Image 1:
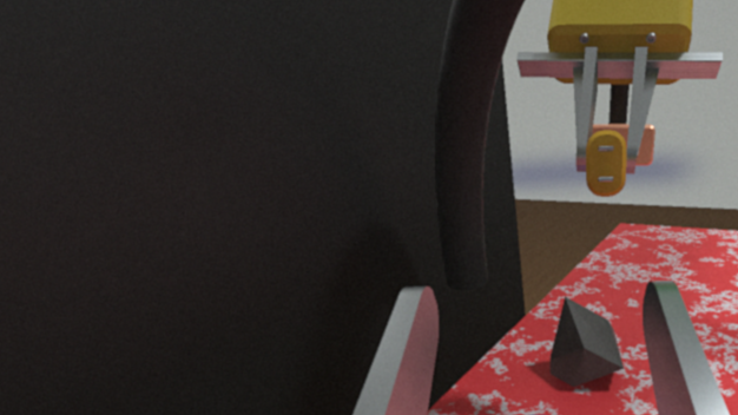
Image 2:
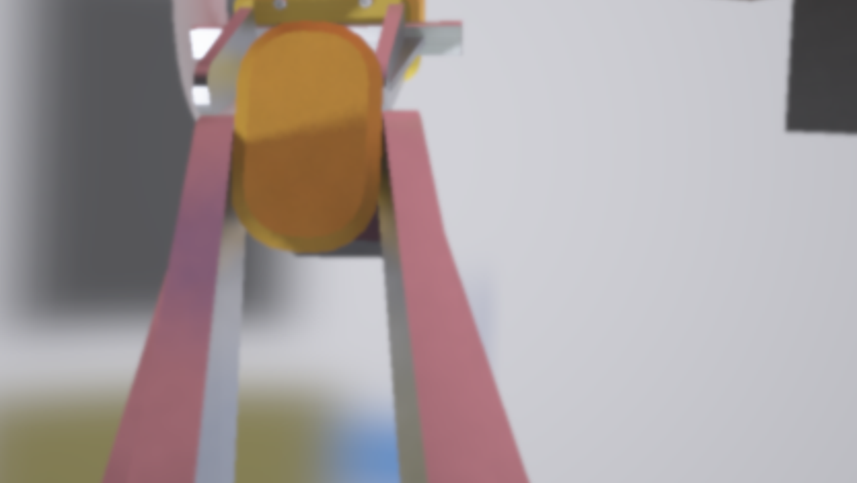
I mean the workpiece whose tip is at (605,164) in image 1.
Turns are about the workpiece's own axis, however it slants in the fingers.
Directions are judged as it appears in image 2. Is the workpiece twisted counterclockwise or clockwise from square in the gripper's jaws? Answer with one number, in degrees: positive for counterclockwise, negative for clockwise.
-4

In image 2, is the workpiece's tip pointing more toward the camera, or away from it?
Away

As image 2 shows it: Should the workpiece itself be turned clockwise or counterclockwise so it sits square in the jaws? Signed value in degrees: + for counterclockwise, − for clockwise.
4
